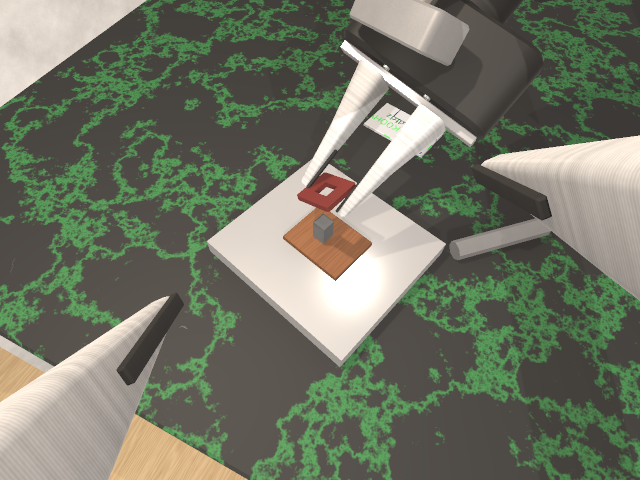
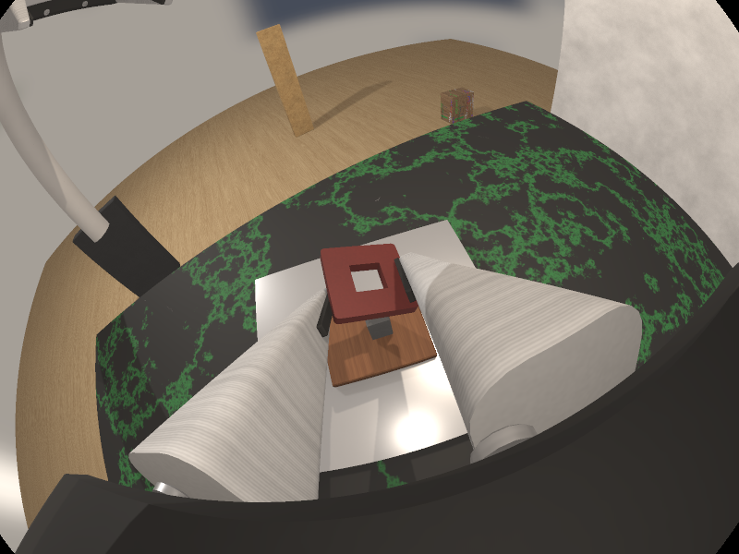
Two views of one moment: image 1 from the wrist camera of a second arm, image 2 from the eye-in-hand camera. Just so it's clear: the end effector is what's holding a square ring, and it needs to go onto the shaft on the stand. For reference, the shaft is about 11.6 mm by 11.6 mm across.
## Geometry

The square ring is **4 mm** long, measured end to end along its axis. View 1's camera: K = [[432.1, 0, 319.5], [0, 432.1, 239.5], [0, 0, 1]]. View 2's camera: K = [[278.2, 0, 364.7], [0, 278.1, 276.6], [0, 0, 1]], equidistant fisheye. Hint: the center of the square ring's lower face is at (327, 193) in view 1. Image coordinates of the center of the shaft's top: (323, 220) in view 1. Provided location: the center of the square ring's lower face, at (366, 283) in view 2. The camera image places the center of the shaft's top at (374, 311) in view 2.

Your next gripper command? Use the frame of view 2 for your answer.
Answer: Tilt the square ring's upper end 20° left, pivoting on its leading end. Move the square ring 3 mm away from the camera. Then guide it straight on.
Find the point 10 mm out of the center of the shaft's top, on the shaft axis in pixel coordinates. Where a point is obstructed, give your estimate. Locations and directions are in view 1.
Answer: (324, 212)
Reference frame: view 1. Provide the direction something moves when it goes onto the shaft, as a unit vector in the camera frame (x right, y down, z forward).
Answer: [-0.03, 0.55, 0.84]
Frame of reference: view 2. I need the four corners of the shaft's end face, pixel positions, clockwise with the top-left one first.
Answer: (365, 306), (380, 302), (384, 315), (369, 320)
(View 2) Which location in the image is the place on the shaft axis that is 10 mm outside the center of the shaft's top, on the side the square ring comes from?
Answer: (371, 301)
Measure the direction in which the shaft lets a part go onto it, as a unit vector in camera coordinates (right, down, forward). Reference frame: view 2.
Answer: [0.17, 0.53, 0.83]
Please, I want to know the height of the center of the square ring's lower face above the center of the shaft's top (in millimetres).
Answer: 30 mm
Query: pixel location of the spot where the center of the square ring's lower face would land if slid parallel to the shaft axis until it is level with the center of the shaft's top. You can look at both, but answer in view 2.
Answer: (376, 315)
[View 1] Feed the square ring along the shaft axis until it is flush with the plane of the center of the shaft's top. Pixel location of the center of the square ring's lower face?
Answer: (325, 218)
